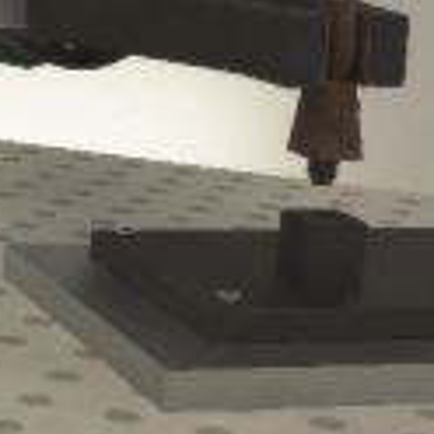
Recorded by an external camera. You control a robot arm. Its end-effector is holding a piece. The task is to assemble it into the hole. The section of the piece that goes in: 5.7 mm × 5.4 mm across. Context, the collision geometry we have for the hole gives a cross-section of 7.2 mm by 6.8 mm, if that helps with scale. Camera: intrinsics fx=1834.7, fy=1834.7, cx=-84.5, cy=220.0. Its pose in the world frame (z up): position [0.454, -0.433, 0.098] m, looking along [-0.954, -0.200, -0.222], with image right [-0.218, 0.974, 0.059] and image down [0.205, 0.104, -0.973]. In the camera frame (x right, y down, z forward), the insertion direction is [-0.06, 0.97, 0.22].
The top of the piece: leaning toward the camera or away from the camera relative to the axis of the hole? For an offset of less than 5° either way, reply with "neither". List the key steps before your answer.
If it were straight, the piece would be seen about 79° from end-on
It's seen about 78° from end-on
Its top leans 79 - 78 = 1° toward the camera, so its lower end points away from the camera
So: neither
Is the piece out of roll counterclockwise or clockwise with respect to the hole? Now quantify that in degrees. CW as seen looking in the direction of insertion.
Unclear from this view: somewhere between 36° clockwise and 16° counterclockwise. A closer look or another angle would help.
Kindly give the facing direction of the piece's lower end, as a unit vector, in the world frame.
[-0.01, 0.03, -1.00]
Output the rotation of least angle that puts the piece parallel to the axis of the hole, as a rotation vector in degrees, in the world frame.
[-2, -1, 0]
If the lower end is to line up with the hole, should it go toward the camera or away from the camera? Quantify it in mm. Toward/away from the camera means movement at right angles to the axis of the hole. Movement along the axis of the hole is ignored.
Can't tell exactly from this view: probably between 6.0 mm toward and 8.0 mm away. A closer look or another angle would help.
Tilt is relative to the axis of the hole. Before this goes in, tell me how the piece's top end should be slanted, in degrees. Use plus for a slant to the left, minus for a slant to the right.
-2°
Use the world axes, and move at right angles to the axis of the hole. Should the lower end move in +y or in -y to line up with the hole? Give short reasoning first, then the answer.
Move right ≈ 1.0 mm, along [0.01, 1.00, 0.00]
Move away from the camera ≈ 1.0 mm, along [-1.00, 0.01, 0.00]
y: 1.0 × 1.0 + 1.0 × 0.01 = 1.0 mm
So: +y
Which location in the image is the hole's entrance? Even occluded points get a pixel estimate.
(324, 215)
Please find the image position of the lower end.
(322, 184)
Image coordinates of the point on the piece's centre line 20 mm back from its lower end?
(329, 78)
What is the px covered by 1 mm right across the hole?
5.5
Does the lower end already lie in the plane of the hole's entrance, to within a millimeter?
no
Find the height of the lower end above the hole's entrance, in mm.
5.9
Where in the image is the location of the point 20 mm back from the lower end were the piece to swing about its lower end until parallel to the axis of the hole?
(333, 78)
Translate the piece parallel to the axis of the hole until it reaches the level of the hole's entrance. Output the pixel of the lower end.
(318, 215)
